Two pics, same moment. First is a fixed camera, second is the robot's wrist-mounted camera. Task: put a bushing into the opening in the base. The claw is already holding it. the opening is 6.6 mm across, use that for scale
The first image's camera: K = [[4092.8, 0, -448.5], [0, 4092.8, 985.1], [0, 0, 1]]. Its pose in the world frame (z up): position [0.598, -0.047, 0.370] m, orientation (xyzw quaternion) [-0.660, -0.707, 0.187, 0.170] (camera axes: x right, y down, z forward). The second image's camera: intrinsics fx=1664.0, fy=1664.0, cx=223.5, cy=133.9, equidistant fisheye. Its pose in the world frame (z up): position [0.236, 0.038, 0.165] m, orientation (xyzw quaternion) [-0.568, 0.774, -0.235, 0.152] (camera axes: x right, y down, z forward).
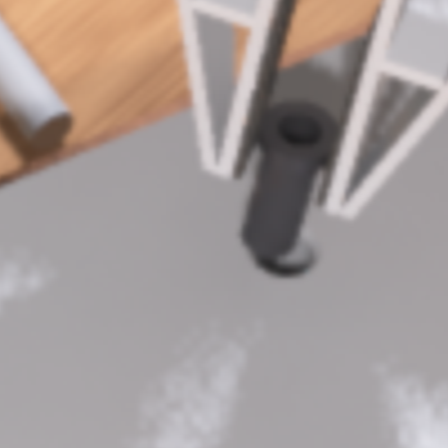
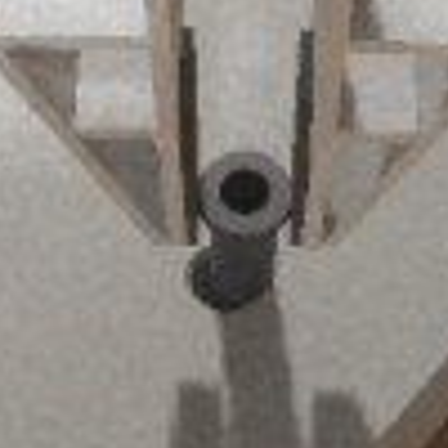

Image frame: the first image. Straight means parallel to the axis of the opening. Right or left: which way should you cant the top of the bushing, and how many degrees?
Left, 2 degrees
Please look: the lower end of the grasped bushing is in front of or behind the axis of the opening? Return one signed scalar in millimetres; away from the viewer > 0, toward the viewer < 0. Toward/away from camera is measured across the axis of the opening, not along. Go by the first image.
+0.2
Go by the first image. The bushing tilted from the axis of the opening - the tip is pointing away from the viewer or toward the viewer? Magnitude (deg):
2° toward
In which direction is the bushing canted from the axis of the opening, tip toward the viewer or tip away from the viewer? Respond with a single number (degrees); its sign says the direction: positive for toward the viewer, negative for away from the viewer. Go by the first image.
+2
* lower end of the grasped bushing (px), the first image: (269, 236)
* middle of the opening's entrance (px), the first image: (284, 249)
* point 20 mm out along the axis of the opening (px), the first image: (312, 125)
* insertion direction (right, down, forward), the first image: [0.01, 0.49, 0.87]
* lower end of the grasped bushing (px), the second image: (243, 272)
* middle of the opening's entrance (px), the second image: (223, 278)
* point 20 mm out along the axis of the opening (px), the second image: (231, 173)
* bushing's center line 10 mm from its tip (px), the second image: (244, 226)
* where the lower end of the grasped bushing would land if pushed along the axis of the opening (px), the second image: (243, 278)
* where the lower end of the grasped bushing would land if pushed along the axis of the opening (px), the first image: (267, 244)
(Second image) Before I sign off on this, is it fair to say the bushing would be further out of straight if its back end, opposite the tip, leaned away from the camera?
No
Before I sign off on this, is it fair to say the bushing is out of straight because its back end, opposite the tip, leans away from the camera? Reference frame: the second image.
No
